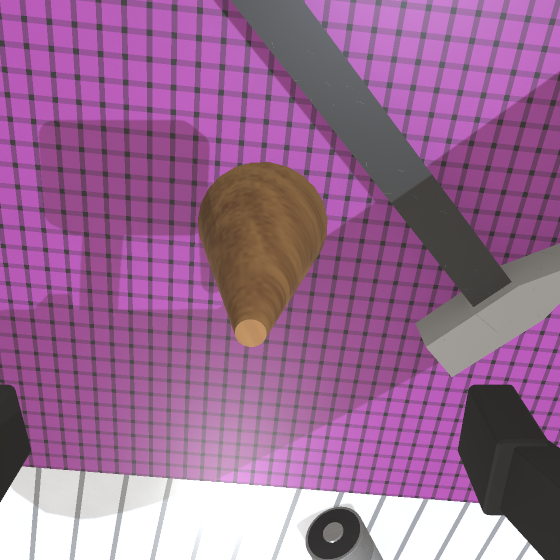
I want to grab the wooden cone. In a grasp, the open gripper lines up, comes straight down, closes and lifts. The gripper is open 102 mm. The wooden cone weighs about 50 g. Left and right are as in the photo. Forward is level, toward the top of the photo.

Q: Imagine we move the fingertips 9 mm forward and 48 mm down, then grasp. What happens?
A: It's held firmly, and lifts cleanly.

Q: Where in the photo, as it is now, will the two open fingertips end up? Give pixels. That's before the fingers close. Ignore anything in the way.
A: [89, 294] and [419, 293]

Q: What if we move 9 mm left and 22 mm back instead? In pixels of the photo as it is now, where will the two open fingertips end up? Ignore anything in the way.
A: [7, 489] and [414, 490]

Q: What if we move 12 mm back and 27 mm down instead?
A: [73, 390] and [428, 390]
